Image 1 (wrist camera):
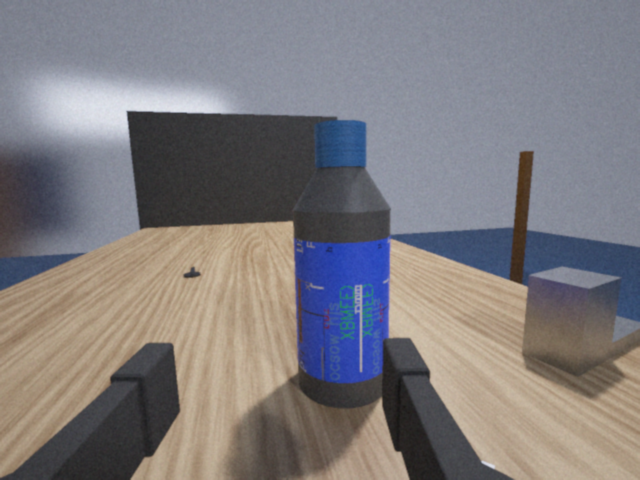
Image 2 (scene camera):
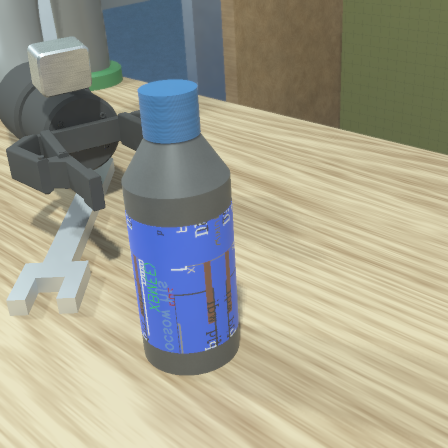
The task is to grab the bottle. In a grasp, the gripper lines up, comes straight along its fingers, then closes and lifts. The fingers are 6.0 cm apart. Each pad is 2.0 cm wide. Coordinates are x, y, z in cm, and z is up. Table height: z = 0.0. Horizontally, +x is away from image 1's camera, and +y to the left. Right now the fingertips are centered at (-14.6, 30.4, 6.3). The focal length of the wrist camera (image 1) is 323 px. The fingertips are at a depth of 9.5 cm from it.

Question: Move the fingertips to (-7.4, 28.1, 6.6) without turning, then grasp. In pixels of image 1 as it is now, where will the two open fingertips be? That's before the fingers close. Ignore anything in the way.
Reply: (281, 287) and (399, 285)

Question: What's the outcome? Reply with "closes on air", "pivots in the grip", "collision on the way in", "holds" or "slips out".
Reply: slips out
